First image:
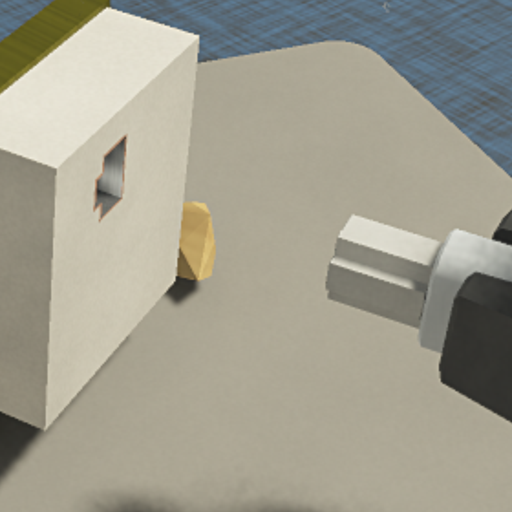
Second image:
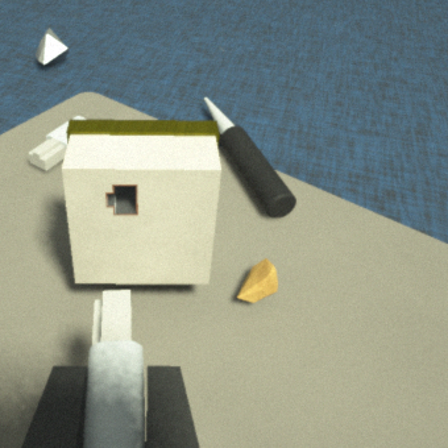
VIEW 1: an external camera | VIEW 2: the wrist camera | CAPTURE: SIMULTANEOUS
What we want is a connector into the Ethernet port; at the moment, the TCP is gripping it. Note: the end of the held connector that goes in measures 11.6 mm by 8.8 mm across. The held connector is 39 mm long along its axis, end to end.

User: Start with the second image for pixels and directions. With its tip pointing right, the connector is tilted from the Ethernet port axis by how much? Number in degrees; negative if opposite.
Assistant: -3

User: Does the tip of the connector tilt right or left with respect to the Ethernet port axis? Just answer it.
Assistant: left

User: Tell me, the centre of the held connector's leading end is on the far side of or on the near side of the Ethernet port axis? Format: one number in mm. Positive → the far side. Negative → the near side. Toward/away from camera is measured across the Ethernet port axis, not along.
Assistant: -0.2
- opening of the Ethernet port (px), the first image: [113, 177]
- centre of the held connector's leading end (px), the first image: [338, 256]
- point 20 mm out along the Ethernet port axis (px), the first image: [225, 217]
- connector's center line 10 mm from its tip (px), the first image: [402, 276]
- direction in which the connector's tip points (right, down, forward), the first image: [-0.90, -0.29, 0.33]
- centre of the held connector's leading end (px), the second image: [117, 304]
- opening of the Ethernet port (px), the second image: [125, 200]
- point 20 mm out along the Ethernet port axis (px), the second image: [121, 248]
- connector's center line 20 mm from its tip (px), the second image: [116, 384]
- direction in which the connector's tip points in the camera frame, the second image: [-0.06, -0.56, 0.83]
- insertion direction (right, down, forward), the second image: [0.00, -0.56, 0.83]
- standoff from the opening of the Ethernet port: 38.8 mm
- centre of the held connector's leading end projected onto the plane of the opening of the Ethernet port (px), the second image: [125, 199]
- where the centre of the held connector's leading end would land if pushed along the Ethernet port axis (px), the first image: [113, 176]
